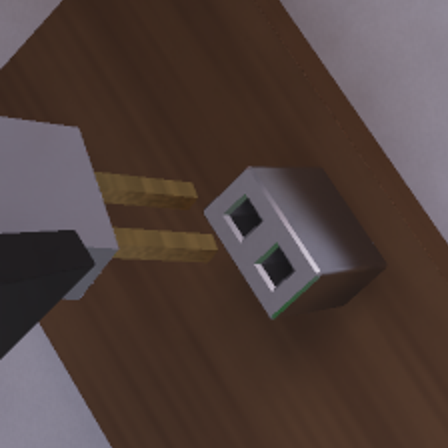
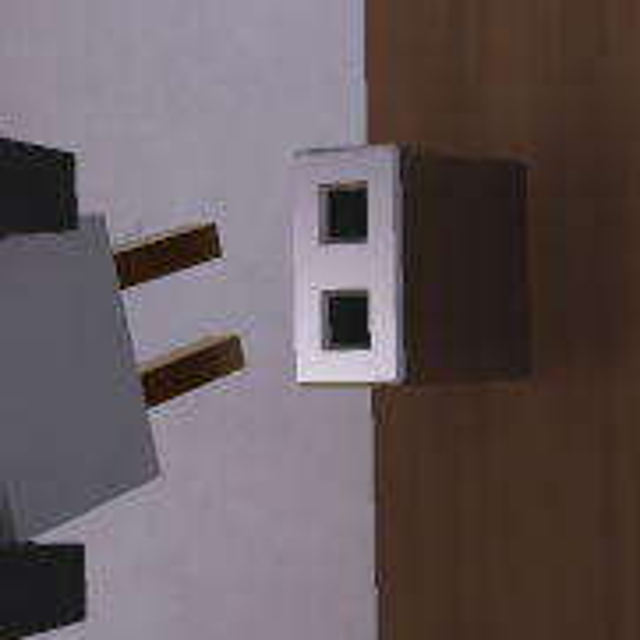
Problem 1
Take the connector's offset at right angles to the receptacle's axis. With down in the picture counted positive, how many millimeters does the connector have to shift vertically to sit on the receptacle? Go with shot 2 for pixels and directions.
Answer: -2.5 mm
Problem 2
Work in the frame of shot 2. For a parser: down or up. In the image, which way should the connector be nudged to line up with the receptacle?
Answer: up
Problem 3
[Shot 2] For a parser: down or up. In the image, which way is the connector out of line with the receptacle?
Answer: down
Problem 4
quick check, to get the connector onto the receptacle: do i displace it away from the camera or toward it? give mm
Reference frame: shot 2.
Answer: toward the camera, 1.7 mm
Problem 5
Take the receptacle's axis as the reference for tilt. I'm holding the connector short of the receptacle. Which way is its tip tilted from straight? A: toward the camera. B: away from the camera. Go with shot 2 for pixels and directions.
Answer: B
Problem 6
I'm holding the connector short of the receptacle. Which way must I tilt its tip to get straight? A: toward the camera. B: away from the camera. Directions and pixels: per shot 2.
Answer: A
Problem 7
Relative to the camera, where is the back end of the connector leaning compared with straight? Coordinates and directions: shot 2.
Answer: Toward the camera
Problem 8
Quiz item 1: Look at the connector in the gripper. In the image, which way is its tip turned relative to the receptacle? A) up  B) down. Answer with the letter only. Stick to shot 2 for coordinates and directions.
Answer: A
